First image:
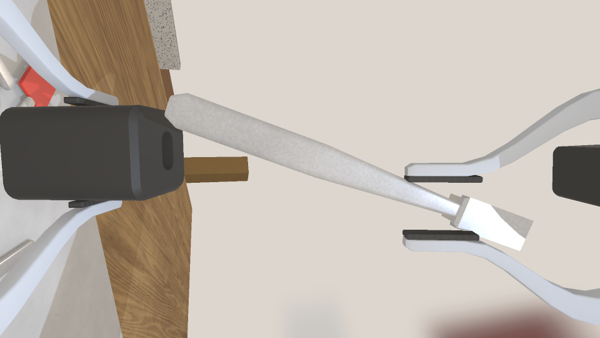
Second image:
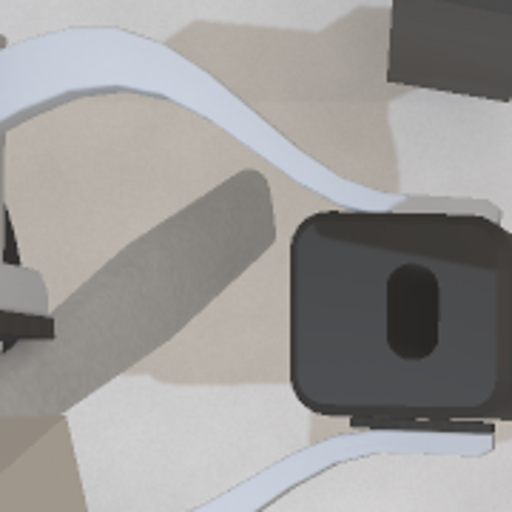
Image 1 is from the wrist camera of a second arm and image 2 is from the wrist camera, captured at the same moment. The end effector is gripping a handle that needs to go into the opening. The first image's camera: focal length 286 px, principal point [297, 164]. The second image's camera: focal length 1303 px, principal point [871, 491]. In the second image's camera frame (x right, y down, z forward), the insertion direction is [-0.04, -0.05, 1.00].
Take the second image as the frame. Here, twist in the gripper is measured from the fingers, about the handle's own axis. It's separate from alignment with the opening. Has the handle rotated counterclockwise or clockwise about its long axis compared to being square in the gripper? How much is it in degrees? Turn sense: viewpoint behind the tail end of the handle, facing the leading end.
Counterclockwise, 1.5°
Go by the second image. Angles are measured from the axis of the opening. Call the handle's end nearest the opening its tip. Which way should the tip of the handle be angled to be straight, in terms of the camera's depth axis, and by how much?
Toward the camera, 14.8°
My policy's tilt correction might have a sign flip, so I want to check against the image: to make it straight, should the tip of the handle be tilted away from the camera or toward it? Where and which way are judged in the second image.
The tip should be tilted toward the camera.
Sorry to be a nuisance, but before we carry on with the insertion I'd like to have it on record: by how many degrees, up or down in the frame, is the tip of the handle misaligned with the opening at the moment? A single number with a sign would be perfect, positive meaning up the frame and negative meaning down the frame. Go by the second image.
+16.5°
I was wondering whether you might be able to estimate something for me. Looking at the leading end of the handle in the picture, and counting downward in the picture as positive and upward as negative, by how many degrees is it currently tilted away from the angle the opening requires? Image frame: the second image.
-16.5°
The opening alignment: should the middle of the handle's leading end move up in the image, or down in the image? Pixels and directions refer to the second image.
Down
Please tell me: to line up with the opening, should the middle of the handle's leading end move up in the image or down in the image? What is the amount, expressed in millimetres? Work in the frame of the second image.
Down, 7 mm
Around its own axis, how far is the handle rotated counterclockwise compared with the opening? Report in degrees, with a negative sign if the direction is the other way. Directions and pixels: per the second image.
+1.8
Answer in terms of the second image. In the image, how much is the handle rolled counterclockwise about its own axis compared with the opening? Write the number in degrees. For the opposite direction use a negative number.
+1.8
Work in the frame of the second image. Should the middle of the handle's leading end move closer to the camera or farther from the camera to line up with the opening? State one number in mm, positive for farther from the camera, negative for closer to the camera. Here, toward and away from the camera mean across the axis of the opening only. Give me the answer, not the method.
-21
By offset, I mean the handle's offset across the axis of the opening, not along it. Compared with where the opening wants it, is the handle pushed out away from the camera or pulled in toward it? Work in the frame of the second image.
Pushed out
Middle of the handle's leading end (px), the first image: [168, 105]
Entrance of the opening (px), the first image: [167, 150]
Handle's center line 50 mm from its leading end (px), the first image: [325, 162]
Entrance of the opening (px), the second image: [412, 311]
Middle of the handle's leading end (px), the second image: [262, 204]
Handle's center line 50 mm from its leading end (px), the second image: [144, 296]
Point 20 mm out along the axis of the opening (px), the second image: [366, 298]
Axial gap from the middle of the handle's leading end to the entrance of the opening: 10 mm
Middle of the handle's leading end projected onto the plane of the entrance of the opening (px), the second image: [292, 216]
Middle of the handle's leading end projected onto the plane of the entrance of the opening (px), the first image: [135, 106]
